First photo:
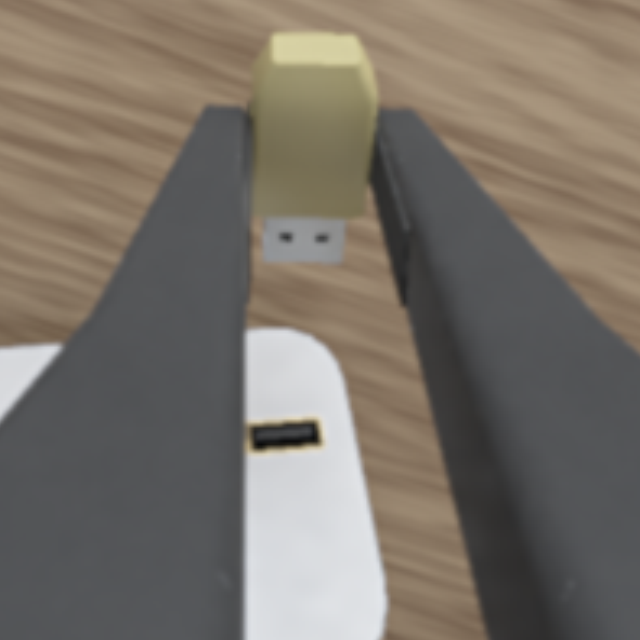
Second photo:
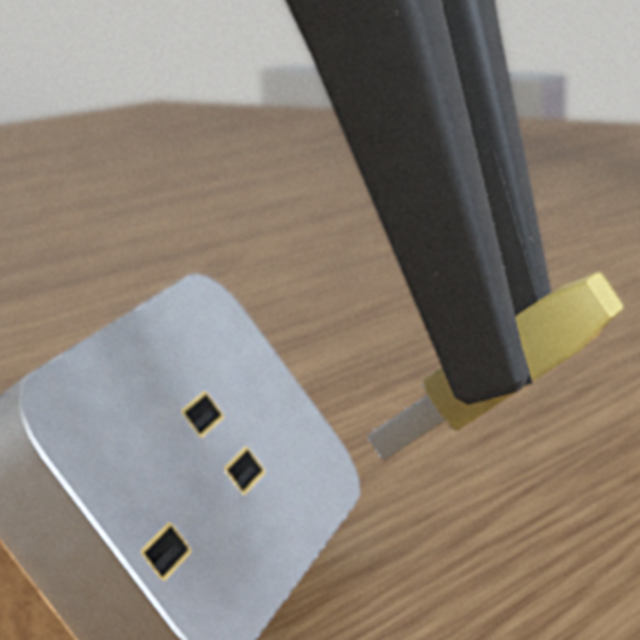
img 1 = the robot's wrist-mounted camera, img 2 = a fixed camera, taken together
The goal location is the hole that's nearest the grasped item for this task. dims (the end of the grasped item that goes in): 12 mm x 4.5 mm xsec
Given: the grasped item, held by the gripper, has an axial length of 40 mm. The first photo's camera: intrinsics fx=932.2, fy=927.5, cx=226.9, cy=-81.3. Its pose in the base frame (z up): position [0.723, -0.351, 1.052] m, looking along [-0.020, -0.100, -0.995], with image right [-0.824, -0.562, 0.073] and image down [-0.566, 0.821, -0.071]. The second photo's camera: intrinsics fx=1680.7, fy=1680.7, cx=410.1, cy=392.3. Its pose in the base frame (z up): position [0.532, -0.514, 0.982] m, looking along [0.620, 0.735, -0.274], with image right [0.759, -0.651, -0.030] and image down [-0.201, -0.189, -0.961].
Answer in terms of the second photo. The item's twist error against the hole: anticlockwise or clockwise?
The twist error is clockwise.

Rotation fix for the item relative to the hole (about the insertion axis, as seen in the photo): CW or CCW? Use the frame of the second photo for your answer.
CCW

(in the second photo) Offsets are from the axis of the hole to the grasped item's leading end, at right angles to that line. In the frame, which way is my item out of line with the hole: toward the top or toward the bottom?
bottom

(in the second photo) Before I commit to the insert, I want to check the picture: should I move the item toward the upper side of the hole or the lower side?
Move it toward the upper side in the picture.
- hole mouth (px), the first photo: (285, 435)
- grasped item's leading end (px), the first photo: (301, 251)
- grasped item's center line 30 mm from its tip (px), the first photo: (312, 104)
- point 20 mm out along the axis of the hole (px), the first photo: (289, 365)
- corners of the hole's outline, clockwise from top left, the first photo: (247, 424), (318, 418), (323, 446), (250, 453)
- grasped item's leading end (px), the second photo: (386, 440)
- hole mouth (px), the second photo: (166, 551)
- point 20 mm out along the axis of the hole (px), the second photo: (262, 486)
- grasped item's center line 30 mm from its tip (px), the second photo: (549, 331)
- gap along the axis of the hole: 41.6 mm
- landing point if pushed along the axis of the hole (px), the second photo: (180, 578)
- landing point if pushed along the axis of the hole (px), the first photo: (291, 408)
